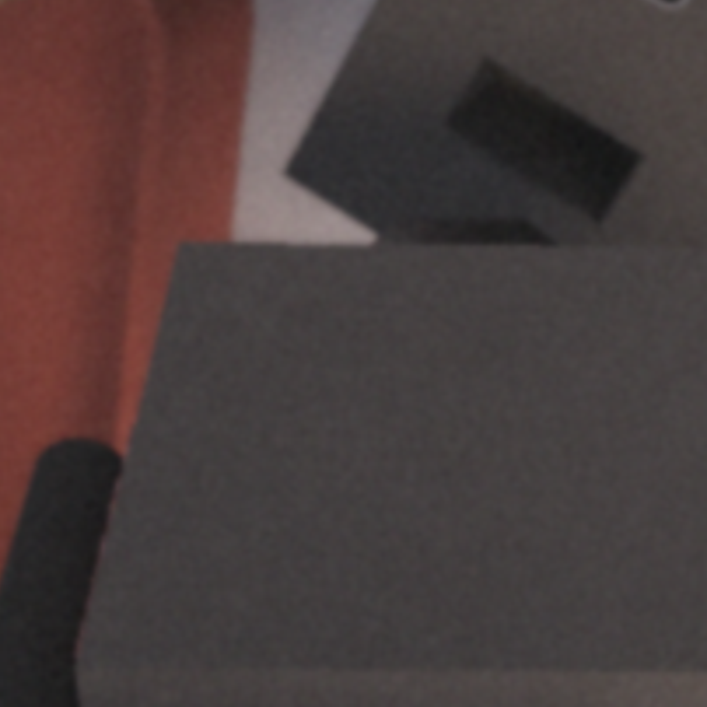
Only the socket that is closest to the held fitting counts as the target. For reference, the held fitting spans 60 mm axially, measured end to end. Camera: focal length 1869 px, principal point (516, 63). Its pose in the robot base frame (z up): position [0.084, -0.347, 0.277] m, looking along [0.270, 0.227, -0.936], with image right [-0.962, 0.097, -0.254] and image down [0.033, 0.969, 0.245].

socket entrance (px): (541, 141)
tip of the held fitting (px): (464, 238)
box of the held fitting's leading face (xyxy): [403, 217, 526, 259]
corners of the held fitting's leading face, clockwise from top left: (403, 217), (526, 219), (525, 259), (403, 258)
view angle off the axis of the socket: 22°
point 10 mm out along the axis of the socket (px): (514, 172)
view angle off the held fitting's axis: 35°
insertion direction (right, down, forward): [0.25, -0.24, 0.94]
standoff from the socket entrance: 17.9 mm
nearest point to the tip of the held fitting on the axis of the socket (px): (490, 200)
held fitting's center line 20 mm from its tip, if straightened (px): (392, 325)
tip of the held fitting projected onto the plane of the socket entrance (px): (517, 176)
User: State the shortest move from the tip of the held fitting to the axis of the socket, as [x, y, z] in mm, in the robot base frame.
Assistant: [-2.7, -3.5, 0.0]
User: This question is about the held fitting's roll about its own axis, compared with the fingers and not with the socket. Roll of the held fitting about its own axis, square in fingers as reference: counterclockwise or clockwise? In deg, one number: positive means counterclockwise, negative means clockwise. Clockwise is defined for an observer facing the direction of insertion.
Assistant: 0
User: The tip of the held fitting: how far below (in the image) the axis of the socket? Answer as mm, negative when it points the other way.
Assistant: 3.8
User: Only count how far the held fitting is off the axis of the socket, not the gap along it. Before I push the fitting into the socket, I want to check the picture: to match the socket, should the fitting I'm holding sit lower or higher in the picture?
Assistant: higher
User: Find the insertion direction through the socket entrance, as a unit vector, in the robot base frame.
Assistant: [0.00, 0.00, -1.00]
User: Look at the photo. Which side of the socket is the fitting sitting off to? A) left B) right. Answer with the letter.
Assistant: A
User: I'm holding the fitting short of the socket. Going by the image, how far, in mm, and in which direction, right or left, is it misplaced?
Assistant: 2.3 mm, left
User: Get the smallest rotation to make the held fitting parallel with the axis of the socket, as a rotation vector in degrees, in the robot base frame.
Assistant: [17, 14, 0]
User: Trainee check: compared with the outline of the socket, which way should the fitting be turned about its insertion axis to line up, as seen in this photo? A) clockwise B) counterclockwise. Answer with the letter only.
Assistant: A
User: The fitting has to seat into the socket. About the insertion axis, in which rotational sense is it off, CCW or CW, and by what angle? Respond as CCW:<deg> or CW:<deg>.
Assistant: CCW:26
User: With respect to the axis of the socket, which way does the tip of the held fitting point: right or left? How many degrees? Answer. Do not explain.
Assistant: 15° left
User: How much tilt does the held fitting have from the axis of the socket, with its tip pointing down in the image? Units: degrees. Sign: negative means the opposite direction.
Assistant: -15
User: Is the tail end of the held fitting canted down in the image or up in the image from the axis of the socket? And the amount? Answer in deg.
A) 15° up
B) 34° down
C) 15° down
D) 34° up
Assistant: C
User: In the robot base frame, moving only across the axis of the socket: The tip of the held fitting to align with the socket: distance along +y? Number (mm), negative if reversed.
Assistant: -3.5
